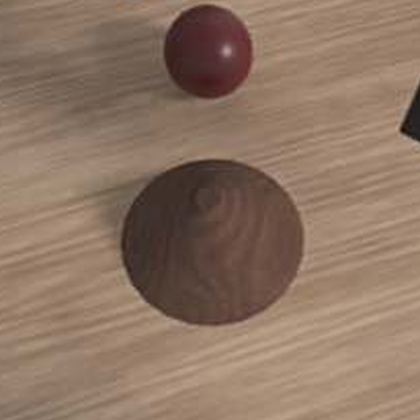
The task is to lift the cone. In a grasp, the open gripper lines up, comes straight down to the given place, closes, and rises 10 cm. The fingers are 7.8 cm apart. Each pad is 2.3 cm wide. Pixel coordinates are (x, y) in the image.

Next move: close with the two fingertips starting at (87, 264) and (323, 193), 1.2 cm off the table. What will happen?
It slips out of the fingers as they lift.
